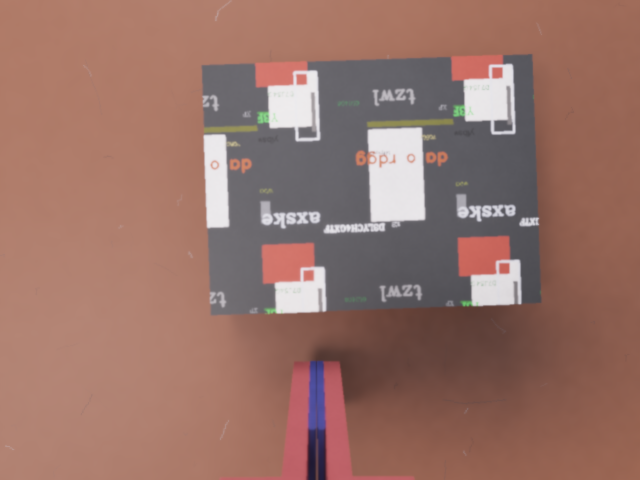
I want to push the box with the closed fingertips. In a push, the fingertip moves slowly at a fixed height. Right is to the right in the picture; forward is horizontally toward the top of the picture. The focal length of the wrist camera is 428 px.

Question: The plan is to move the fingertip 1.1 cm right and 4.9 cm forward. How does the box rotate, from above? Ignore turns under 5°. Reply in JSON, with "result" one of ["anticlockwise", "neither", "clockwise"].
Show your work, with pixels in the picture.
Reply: The push goes from [316, 388] to [351, 239].
In the picture, it goes mostly up.
The center of mass is at [367, 189].
The push's line passes through the center of mass.
Pushing up, through the center of mass, slides it with almost no turn.
Answer: {"result": "neither"}
